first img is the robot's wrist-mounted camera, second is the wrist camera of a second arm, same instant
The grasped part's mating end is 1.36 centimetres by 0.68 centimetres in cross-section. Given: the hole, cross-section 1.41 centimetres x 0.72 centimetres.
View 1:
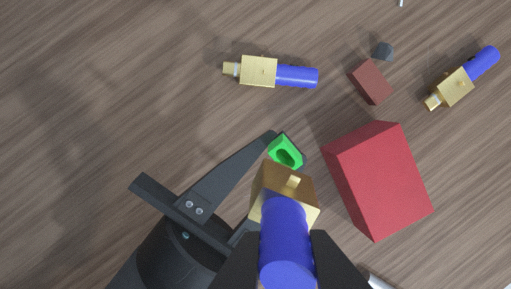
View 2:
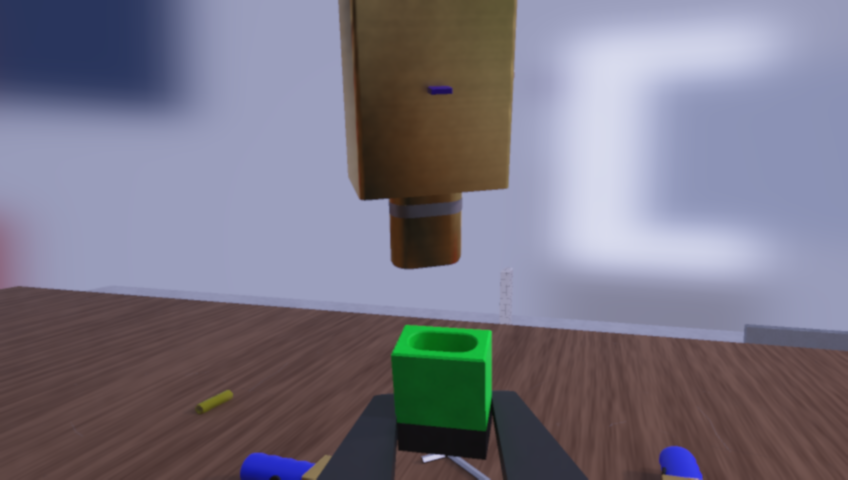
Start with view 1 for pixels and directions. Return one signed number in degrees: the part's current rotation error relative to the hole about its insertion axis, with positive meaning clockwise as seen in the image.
-26

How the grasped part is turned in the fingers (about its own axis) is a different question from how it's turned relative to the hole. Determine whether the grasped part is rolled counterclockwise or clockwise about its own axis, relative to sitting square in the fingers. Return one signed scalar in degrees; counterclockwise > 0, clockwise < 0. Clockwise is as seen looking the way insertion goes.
-27

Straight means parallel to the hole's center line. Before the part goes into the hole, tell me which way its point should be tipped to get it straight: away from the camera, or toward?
Away

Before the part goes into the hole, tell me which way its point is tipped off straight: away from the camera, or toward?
Toward

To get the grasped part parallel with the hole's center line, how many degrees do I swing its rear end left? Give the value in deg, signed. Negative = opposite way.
+1

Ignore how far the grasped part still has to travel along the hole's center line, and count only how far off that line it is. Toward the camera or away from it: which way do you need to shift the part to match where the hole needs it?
Away
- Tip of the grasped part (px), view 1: [280, 168]
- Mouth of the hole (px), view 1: [285, 158]
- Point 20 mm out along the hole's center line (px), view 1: [285, 171]
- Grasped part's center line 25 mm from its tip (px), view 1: [282, 189]
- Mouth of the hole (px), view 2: [442, 341]
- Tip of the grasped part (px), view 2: [426, 260]
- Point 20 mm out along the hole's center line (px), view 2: [438, 250]
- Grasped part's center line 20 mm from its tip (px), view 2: [425, 157]
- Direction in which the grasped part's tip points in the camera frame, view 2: [0.01, 0.93, 0.37]
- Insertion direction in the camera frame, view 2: [0.05, 0.93, 0.36]
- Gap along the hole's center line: 18.3 mm
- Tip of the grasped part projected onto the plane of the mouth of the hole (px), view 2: [430, 343]
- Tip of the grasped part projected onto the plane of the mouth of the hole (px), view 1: [280, 157]
